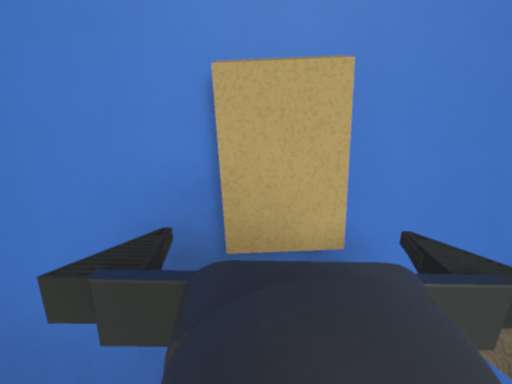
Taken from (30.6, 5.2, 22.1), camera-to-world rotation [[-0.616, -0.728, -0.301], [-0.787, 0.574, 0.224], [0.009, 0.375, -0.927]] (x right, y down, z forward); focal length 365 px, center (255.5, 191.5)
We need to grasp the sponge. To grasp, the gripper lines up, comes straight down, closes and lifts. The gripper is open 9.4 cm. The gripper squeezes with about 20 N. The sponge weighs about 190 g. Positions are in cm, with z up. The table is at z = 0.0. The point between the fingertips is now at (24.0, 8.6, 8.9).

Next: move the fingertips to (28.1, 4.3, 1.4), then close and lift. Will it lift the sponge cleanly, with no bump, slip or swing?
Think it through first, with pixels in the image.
Open fingertips: (206, 70) and (379, 74)
Their height above the table: 1.4 cm
Way in: clear.
The fingers overlap it by 1.7 cm from their tips.
Width at the pads: 7.0 cm
Once gripped, the pads press on it head-on.
Weight: about 190 g
Center of mass: (282, 157), 4.8 cm horizontally from the middle of where it's gripped
The pads can hold that.
Answer: Yes.
